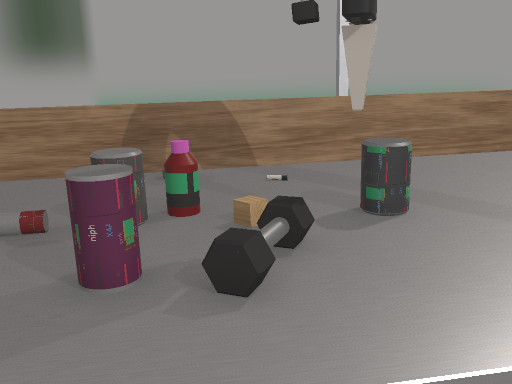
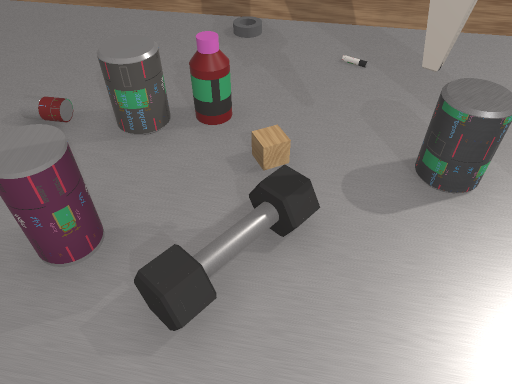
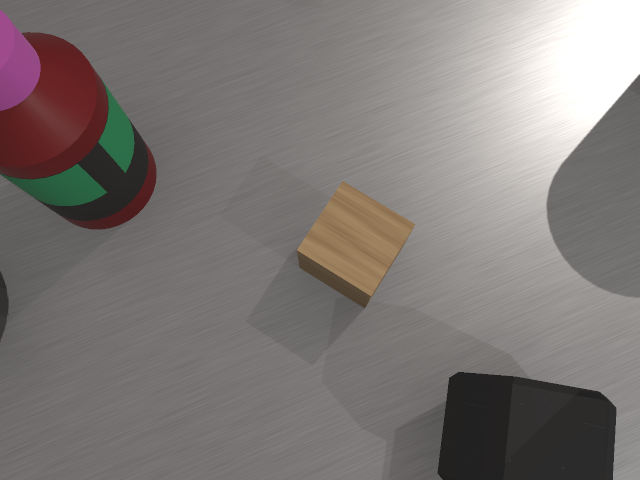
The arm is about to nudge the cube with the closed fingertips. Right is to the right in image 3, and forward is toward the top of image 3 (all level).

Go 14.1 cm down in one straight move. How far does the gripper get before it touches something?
All the way
